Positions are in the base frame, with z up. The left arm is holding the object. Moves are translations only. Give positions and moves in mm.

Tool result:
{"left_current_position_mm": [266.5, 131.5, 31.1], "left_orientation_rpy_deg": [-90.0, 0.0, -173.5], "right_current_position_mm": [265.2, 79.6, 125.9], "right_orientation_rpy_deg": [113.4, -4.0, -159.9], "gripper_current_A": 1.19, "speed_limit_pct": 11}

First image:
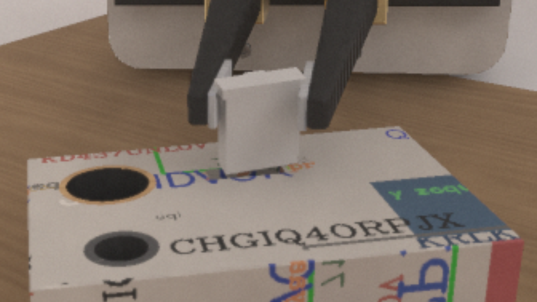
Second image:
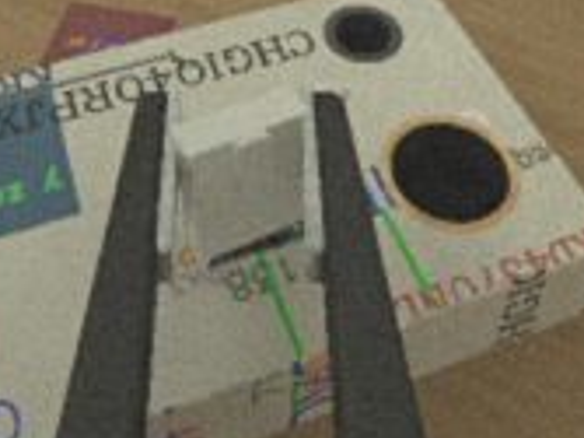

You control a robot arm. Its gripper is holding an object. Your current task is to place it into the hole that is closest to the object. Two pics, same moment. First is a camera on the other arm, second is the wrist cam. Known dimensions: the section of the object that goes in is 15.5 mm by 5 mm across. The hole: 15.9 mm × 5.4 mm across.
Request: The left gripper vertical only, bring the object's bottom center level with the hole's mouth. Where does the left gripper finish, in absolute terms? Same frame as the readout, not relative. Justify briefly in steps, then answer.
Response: Now at [266.5, 131.5, 31.1]
Move by [0.0, 0.0, -1.5]
x: 266.5 + 0.0 = 266.5
y: 131.5 + 0.0 = 131.5
z: 31.1 - 1.5 = 29.6
=> [266.5, 131.5, 29.6]

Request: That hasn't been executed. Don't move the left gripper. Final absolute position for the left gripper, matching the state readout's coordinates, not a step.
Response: [266.5, 131.5, 31.1]
